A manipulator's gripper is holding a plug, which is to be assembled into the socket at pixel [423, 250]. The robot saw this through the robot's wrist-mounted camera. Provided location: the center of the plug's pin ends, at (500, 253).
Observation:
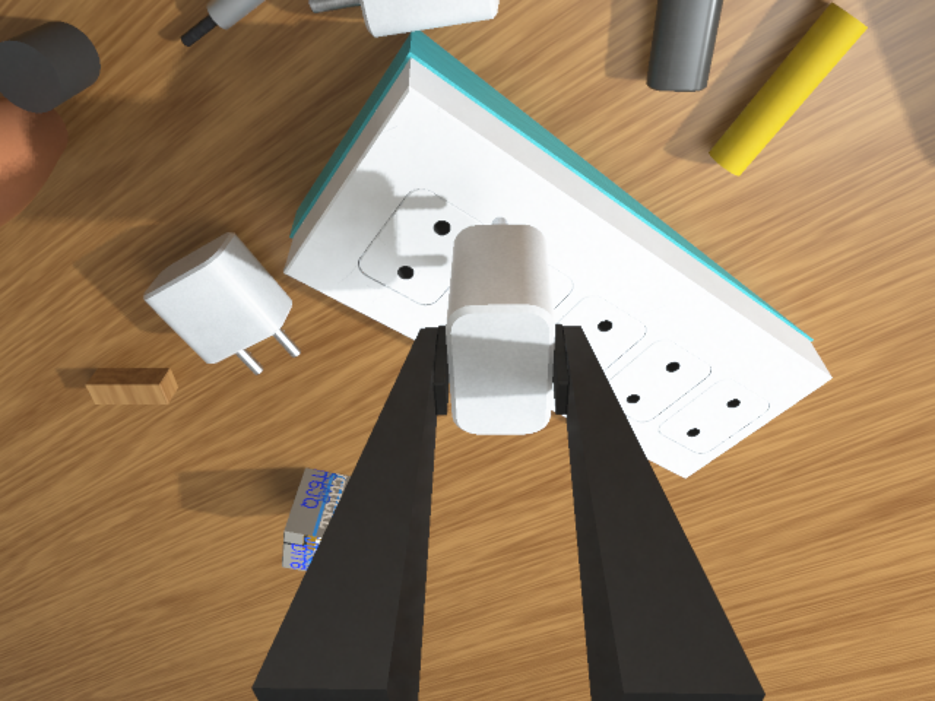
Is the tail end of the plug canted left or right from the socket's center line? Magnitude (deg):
4° left
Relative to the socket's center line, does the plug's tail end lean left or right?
left
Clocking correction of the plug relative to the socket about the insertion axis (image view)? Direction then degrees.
CW 38 deg
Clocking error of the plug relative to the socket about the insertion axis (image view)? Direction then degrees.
CCW 38 deg
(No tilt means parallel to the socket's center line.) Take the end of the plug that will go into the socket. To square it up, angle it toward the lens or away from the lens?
Toward the lens
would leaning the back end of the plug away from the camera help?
yes
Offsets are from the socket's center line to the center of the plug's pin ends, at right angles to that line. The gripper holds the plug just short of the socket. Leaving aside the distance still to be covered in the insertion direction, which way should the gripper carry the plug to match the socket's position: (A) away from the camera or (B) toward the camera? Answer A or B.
A
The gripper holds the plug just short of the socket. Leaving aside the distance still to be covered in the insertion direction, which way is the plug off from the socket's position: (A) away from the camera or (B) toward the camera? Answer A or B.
B
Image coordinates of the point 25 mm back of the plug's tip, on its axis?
(500, 308)
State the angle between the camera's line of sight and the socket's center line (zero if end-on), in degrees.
34
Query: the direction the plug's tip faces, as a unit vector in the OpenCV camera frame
[0.03, -0.64, 0.76]
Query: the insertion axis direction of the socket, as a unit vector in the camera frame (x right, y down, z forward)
[-0.03, -0.67, 0.74]
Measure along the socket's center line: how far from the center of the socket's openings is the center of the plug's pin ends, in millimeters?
12.1 mm
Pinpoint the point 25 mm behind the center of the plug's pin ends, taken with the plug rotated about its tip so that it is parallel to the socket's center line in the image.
(507, 310)
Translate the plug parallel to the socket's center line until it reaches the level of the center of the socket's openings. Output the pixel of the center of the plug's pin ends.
(497, 229)
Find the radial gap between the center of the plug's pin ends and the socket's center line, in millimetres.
22.5
